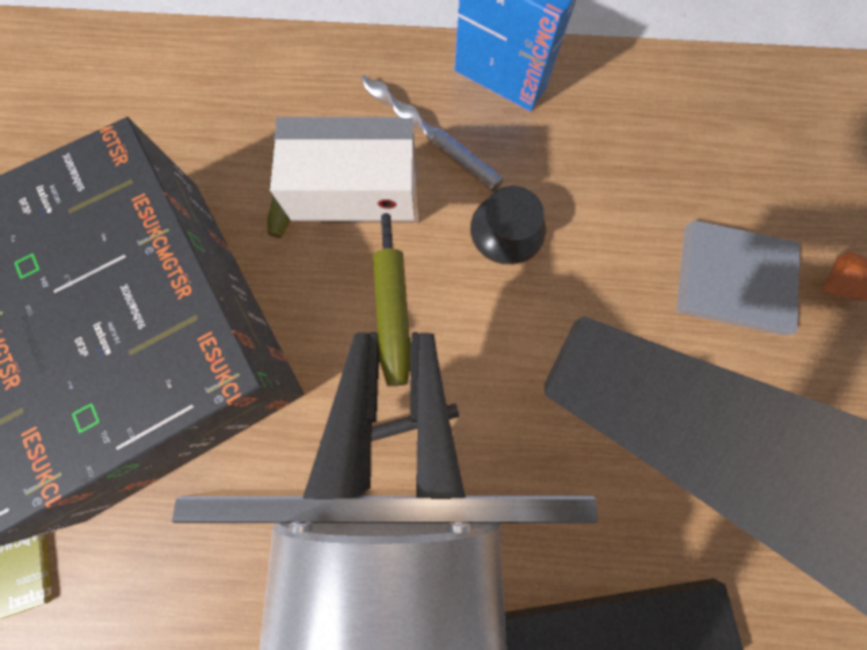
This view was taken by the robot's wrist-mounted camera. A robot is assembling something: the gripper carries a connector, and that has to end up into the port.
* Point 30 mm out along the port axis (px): (384, 288)
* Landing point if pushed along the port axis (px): (386, 196)
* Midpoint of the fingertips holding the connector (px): (395, 335)
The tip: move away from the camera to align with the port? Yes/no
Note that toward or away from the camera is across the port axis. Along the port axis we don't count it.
Yes
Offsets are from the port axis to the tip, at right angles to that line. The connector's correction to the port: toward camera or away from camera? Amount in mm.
Away from camera, 5.1 mm.
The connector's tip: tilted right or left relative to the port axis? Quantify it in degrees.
Left, 5°
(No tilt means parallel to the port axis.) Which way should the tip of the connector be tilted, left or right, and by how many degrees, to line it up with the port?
Right, 5 degrees
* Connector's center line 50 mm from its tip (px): (396, 368)
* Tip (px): (385, 214)
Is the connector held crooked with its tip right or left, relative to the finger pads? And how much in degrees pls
Left, 5°
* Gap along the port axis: 6.6 mm
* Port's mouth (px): (386, 204)
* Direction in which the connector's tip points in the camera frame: [-0.09, -0.97, 0.23]
